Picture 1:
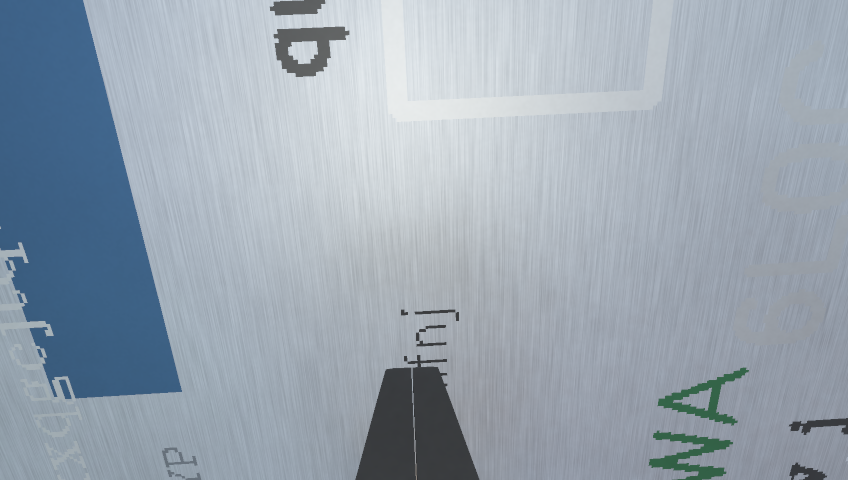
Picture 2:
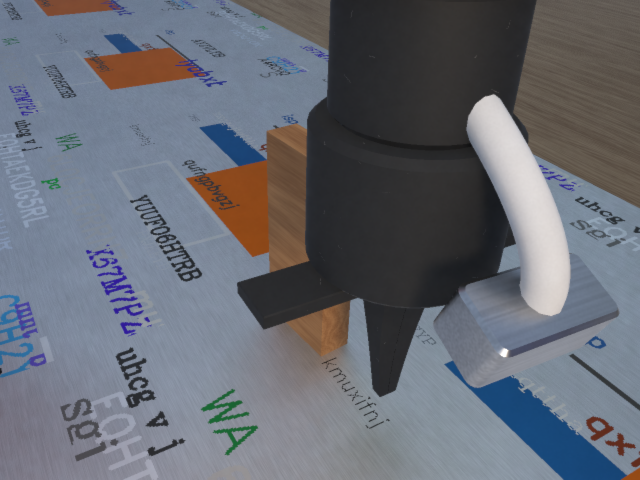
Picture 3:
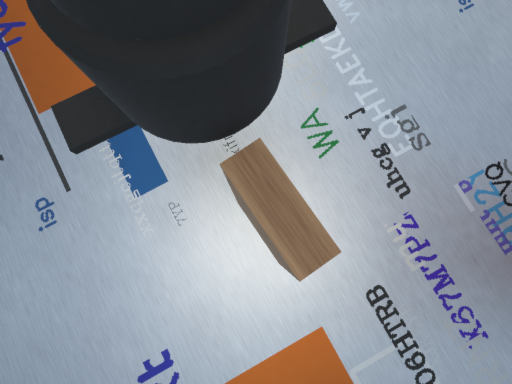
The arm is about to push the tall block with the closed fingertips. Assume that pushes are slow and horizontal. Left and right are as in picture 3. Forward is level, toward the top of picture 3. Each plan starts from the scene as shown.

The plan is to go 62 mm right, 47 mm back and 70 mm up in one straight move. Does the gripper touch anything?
Yes.

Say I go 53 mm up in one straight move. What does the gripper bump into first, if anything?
Nothing

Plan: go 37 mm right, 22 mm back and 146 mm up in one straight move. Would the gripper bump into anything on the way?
No.

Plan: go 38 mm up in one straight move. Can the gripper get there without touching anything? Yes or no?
Yes
